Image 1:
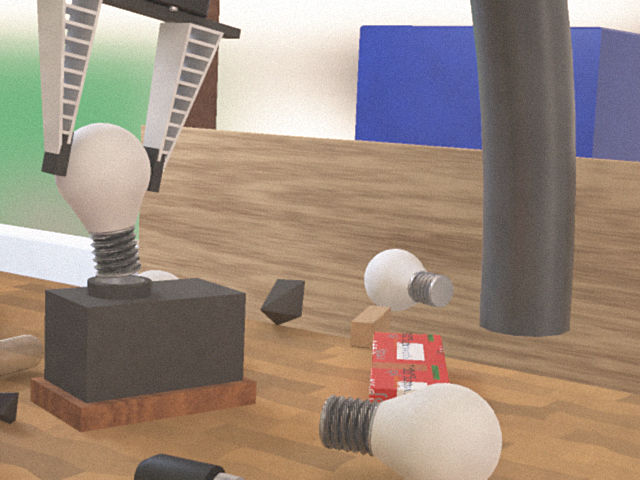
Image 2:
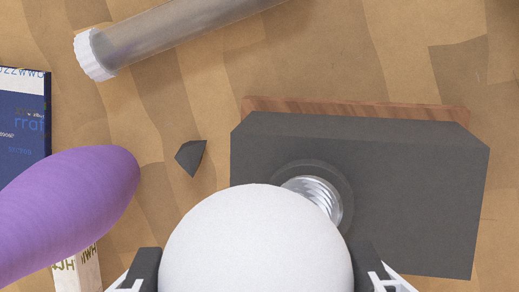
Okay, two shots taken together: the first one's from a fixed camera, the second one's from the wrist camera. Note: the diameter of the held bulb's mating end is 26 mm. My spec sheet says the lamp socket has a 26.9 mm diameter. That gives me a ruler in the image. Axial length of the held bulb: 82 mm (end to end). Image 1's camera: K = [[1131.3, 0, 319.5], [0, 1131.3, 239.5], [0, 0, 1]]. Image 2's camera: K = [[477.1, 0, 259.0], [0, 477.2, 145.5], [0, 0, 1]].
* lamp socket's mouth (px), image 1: [119, 279]
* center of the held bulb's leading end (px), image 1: [118, 272]
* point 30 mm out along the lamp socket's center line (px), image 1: [120, 225]
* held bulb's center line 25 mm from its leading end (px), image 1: [111, 228]
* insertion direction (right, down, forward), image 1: [-0.04, 0.99, 0.14]
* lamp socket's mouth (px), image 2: [307, 208]
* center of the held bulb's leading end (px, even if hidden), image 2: [306, 208]
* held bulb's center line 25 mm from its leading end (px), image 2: [288, 234]
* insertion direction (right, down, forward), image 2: [0.15, -0.24, 0.96]
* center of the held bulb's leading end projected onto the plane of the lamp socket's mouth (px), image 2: [307, 204]
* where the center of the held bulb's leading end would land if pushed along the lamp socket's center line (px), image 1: [118, 279]
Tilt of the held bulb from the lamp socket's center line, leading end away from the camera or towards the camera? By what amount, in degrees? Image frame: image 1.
away, 4 degrees
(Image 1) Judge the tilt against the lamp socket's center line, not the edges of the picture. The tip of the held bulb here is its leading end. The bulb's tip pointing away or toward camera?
away
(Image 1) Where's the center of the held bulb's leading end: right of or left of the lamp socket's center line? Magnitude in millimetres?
left, 0.8 mm
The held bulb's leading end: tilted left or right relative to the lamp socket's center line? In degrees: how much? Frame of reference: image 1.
right, 9 degrees
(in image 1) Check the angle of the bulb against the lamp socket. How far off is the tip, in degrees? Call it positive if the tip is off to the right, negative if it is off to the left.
+9°
